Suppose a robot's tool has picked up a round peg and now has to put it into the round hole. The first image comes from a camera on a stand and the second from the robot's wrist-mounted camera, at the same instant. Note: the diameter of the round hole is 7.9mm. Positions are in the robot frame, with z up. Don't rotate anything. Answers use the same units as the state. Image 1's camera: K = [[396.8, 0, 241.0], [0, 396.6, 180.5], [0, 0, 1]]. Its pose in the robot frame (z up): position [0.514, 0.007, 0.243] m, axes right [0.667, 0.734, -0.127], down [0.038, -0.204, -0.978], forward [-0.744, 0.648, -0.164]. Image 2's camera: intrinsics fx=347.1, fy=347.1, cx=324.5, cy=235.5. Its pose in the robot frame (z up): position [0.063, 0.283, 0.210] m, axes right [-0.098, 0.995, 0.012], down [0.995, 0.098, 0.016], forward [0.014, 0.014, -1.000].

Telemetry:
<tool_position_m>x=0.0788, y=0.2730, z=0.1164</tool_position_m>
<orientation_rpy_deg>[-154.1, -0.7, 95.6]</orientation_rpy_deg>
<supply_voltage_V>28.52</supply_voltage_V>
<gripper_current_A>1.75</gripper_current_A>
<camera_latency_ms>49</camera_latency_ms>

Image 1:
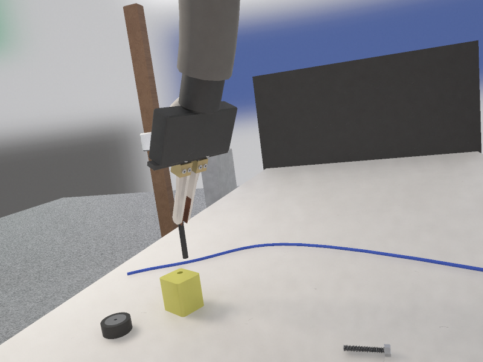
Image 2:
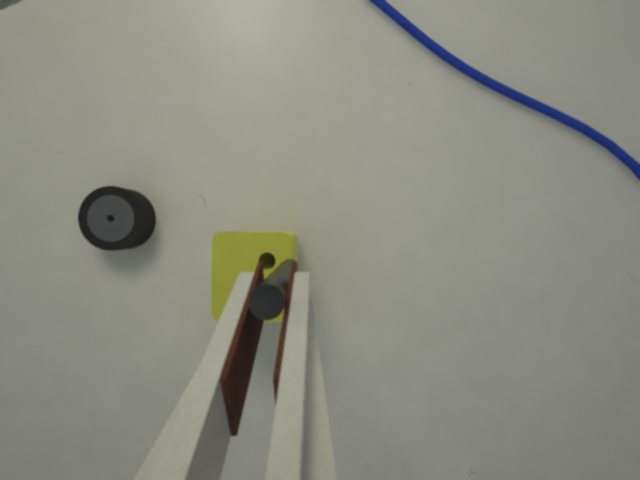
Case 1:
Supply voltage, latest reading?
28.52 V
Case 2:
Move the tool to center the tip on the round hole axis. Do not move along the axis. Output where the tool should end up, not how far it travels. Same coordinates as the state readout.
x=0.0787, y=0.2610, z=0.1164
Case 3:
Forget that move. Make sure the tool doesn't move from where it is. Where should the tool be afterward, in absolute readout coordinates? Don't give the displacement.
x=0.0788, y=0.2730, z=0.1164
